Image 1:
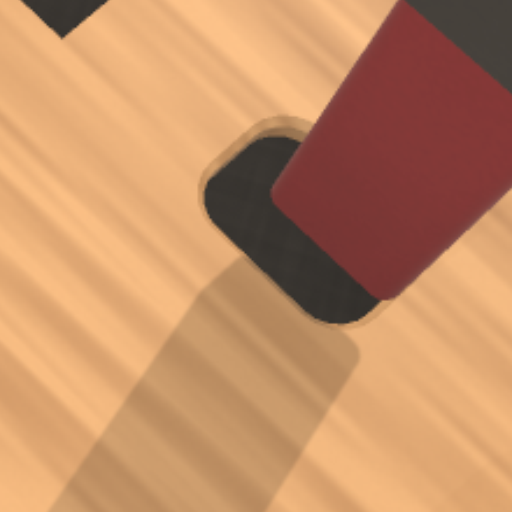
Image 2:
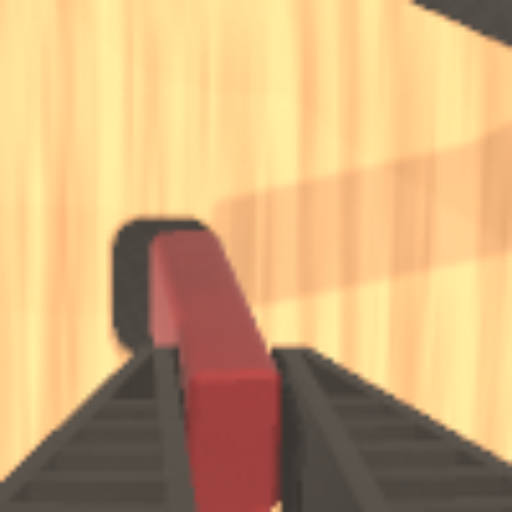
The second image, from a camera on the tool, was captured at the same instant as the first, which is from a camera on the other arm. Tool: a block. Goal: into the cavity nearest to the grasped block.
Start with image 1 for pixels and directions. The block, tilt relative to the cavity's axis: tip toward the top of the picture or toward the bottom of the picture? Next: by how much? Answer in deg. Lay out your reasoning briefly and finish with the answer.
Tip at (354, 221)
30 mm back along its center line: (460, 98)
If it were straight, that would be at (470, 89)
The difference has a component of 8.1 px toward the bottom of the picture
At about 10.26 px/mm, that's 8.1 / 10.26 = 0.8 mm
Its back end leans asin(0.8 / 30) = 2° that way, so its tip points toward the top of the picture
=> up, 2 degrees

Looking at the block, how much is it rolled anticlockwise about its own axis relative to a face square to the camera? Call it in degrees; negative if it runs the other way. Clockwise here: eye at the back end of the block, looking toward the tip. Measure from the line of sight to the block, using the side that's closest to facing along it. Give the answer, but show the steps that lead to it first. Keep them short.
Across its tip, its midline runs from (300, 171) to (410, 273)
Square to the camera, that would run from (294, 177) to (415, 267)
So it's rolled about 6° clockwise
=> -6

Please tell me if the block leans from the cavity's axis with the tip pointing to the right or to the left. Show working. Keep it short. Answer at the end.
Tip at (354, 221)
30 mm back along its center line: (460, 98)
If it were straight, that would be at (470, 89)
The difference has a component of 11.2 px to the left
At about 11.27 px/mm, that's 11.2 / 11.27 = 1.0 mm
Its back end leans asin(1.0 / 30) = 2° that way, so its tip points to the right
=> right

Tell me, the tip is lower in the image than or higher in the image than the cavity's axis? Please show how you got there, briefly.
Tip at (354, 221), cavity at (312, 220)
Gap along the axis ≈ 10.9 mm
Pushed straight in, it lands at (322, 259)
Its miss has a component of 39.2 px toward the bottom of the picture
Scale that way ≈ 8.16 px/mm
Offset = 39.2 / 8.16 = 4.8 mm
=> lower

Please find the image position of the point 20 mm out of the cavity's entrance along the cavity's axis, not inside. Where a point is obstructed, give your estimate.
(374, 143)

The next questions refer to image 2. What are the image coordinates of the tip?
(185, 285)

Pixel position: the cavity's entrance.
(165, 291)

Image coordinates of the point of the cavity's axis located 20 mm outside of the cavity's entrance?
(169, 328)

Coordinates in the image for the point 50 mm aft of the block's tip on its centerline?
(221, 402)

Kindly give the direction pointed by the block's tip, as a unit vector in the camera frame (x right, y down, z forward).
[-0.04, -0.24, 0.97]

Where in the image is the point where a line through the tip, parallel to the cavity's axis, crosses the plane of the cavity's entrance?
(182, 267)

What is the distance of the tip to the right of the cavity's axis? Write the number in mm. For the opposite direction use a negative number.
3.3
